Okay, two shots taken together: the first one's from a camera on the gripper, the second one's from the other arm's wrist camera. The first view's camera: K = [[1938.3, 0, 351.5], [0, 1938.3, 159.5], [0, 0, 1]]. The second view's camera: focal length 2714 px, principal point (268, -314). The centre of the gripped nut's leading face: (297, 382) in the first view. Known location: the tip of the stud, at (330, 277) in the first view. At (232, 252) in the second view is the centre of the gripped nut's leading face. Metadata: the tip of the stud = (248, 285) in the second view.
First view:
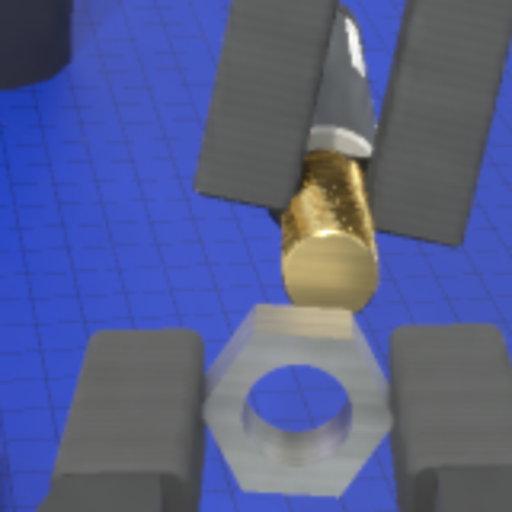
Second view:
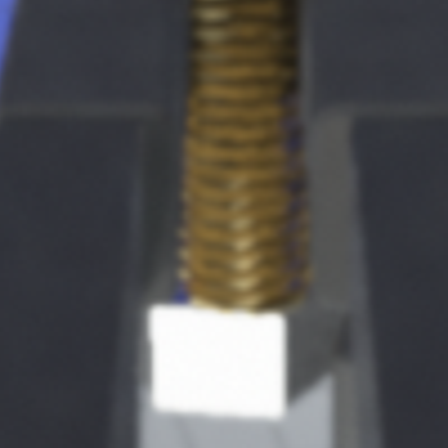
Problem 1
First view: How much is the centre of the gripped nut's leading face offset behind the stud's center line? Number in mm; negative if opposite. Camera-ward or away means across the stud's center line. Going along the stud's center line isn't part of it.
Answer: 9.6
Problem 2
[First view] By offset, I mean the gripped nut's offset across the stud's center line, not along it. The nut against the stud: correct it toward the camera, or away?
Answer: toward the camera
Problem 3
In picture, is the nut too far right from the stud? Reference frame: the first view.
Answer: No
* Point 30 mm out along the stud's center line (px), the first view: (338, 392)
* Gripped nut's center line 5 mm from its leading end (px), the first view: (297, 401)
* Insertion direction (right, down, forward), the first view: [-0.03, -0.26, 0.96]
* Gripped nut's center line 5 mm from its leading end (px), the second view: (233, 309)
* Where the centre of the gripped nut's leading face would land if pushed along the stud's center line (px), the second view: (232, 212)
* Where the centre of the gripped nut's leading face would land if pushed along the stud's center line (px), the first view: (296, 369)
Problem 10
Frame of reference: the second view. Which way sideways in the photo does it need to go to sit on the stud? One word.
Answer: right
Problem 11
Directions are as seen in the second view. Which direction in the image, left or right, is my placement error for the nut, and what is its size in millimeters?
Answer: Left, 1.1 mm
